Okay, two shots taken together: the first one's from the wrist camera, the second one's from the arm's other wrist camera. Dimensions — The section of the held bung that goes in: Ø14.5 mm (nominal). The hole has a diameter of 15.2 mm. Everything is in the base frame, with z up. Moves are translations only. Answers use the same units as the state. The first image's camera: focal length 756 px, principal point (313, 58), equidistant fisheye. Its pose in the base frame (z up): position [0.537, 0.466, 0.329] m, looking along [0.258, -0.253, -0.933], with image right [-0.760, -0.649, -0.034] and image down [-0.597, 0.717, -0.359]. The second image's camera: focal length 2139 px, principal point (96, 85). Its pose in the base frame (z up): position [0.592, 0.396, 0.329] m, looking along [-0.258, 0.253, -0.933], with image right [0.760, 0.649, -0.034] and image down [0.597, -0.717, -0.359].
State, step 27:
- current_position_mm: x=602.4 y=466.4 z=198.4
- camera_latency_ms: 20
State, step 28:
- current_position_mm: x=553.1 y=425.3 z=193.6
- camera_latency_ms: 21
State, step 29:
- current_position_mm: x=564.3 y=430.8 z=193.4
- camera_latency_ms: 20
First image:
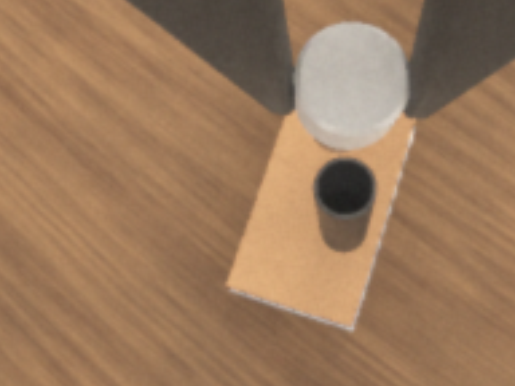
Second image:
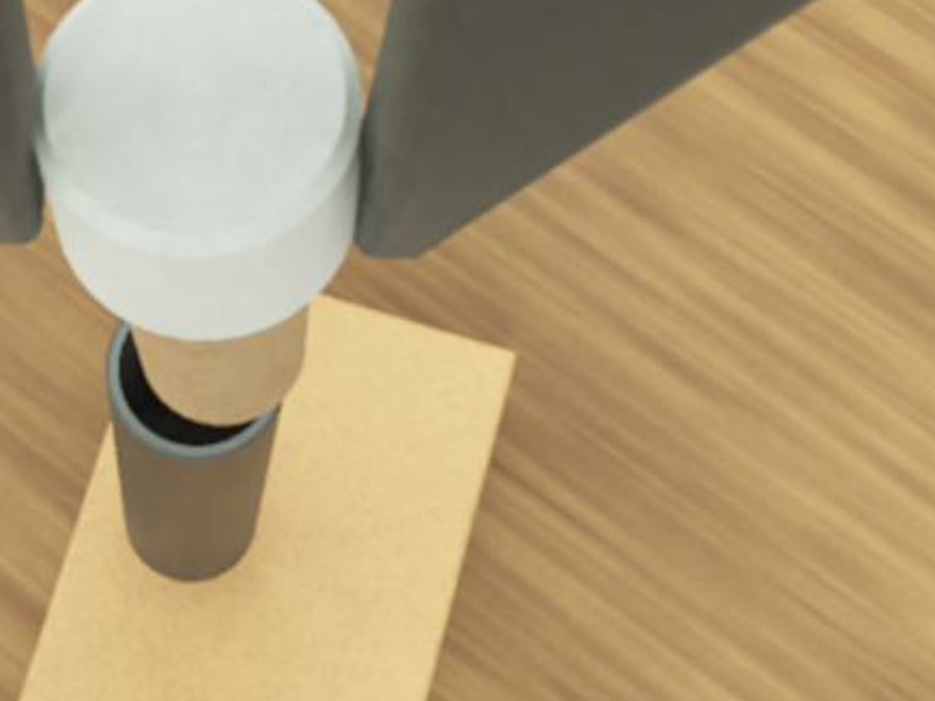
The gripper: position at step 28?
x=553.1 y=425.3 z=193.6
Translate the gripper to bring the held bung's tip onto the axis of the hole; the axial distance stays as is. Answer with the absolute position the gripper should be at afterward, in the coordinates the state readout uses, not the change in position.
x=558.5 y=435.1 z=193.4
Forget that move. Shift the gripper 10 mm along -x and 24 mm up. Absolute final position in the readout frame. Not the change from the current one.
x=554.3 y=430.8 z=217.4
